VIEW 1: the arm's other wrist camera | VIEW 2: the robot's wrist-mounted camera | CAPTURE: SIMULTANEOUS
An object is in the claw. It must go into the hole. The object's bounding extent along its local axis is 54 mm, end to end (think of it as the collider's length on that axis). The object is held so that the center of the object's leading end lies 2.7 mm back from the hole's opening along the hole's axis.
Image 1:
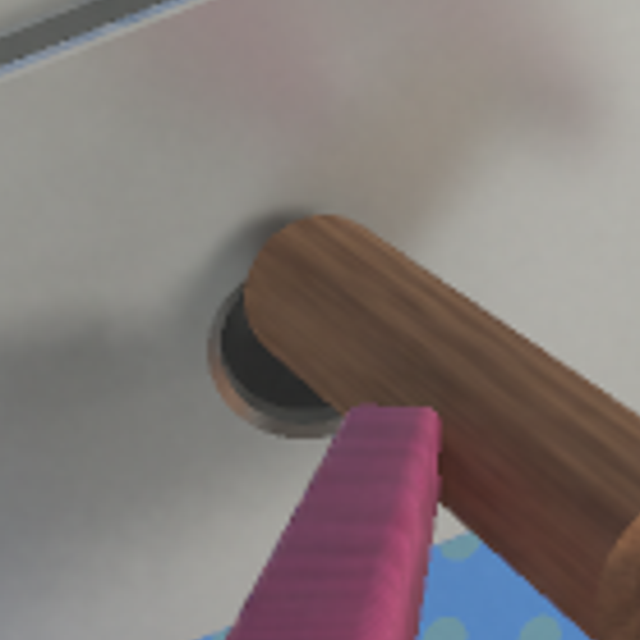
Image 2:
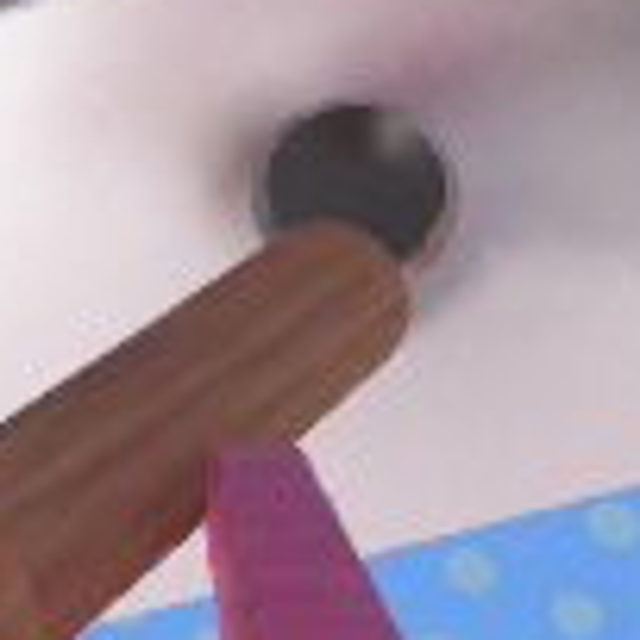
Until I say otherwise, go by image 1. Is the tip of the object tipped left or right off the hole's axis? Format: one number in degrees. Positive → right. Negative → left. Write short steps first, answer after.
Tip at (312, 285)
30 mm back along its center line: (496, 429)
If it were straight, that would be at (331, 452)
The difference has a component of 168.1 px right
At about 16.31 px/mm, that's 168.1 / 16.31 = 10.3 mm
Its rear end leans asin(10.3 / 30) = 20° that way, so its tip points left
Final answer: -20
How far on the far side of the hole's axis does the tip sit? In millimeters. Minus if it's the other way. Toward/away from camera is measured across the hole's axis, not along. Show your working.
Image 1: tip at (312, 285), hole at (305, 352)
Image 2: tip at (339, 294), hole at (355, 197)
Let g be the gap along the axis, d the offset away from image 1's camera, and s the offset to the right in image 1
s ≈ 1.0 mm
In image 1 it looks -5.0 mm out along the axis: 0.37 g + 0.93 d - 0.01 s = -5.0
In image 2 it looks 7.0 mm out along the axis: 0.29 g - 0.95 d + 0.08 s = 7.0
Solving: g = 2.7 mm, d = -6.5 mm
Final answer: -6.5
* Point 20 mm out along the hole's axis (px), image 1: (316, 461)
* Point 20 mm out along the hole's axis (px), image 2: (346, 289)
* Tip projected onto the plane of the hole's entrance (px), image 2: (340, 282)
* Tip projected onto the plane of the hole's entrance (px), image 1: (311, 273)
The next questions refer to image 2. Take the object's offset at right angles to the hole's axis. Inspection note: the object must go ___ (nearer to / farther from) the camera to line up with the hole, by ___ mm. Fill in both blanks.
Nearer to, 6.5 mm
